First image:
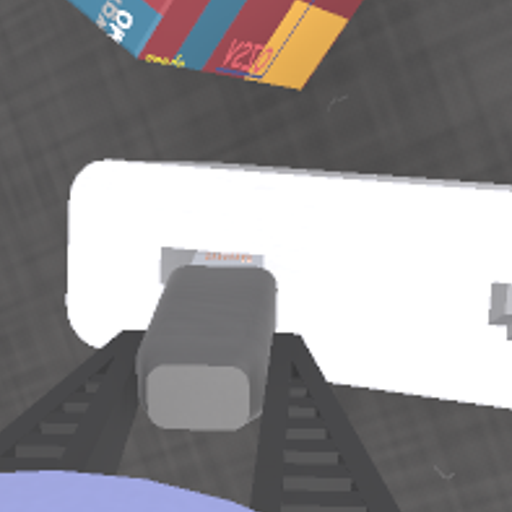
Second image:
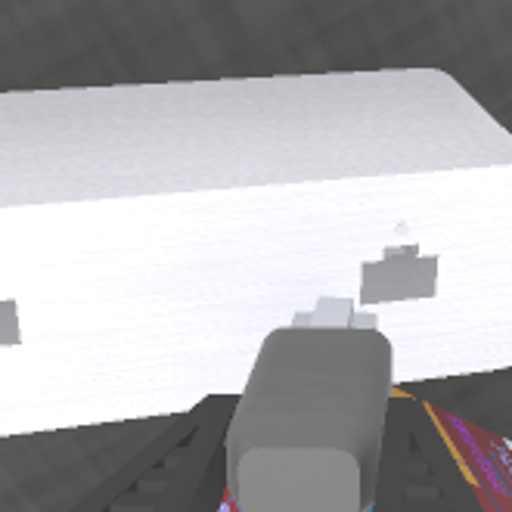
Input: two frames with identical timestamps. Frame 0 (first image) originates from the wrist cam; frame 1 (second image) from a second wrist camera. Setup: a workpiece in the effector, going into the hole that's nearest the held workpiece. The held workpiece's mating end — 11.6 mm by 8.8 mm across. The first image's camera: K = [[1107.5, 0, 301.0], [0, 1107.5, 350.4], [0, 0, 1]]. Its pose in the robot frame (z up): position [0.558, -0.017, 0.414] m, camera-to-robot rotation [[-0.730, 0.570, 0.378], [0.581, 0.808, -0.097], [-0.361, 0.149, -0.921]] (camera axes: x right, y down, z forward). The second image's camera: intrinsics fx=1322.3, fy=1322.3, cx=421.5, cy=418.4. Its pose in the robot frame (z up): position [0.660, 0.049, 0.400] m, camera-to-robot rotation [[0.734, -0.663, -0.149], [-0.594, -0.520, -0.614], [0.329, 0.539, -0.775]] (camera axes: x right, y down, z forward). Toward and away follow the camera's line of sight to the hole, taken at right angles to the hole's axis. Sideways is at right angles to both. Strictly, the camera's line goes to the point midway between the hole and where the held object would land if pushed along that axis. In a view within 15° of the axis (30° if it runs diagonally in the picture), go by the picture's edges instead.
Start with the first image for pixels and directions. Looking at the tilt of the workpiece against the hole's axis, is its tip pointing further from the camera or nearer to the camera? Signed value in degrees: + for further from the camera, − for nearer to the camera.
17
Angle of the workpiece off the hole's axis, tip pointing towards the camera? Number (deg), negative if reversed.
-17
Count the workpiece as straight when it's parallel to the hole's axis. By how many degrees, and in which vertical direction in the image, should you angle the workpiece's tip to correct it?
17° down
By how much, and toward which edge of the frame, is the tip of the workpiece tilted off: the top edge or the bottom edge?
17° toward the top edge
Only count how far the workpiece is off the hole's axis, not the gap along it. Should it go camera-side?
No.
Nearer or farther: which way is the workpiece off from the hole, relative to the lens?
Nearer
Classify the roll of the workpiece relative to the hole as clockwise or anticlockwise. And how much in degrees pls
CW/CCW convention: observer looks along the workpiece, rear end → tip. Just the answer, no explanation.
1 degree anticlockwise
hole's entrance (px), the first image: (189, 268)
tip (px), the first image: (229, 271)
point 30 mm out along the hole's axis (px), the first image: (103, 284)
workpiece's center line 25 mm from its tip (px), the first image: (216, 323)
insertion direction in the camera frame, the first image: [0.36, -0.15, 0.92]
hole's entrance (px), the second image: (399, 280)
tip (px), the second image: (336, 333)
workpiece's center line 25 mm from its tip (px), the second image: (321, 396)
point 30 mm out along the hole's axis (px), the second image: (469, 382)
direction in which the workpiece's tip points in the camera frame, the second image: [0.02, -0.38, 0.93]
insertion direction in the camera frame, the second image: [-0.33, -0.54, 0.78]
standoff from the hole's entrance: 10.5 mm
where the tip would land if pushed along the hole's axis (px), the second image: (316, 299)
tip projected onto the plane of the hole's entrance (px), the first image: (254, 266)
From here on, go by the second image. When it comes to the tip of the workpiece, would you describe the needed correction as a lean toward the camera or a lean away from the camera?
Toward
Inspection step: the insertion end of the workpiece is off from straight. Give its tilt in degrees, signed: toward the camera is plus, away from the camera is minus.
-21°
